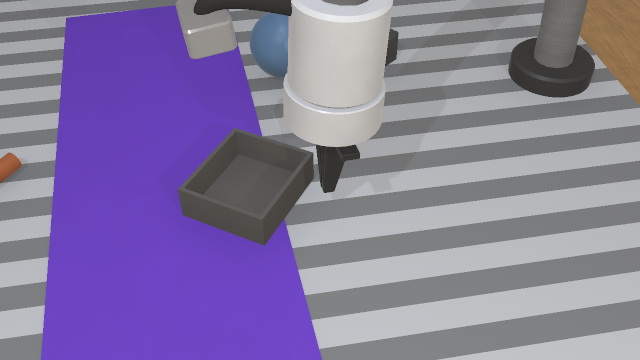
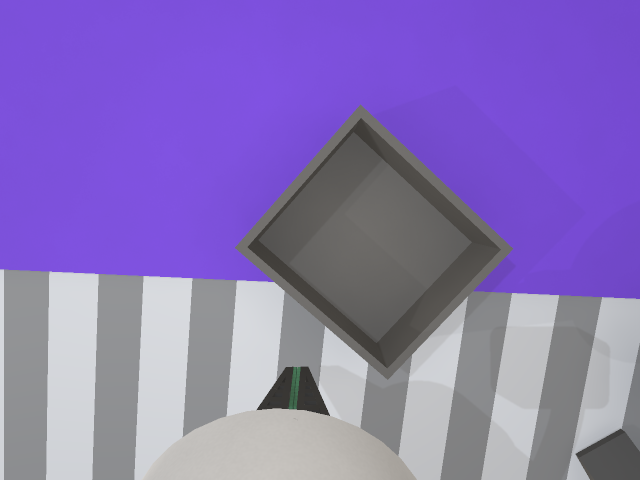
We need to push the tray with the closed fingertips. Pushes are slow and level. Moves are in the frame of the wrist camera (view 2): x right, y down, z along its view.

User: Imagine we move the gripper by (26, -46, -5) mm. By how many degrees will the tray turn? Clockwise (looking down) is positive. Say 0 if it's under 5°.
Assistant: 0
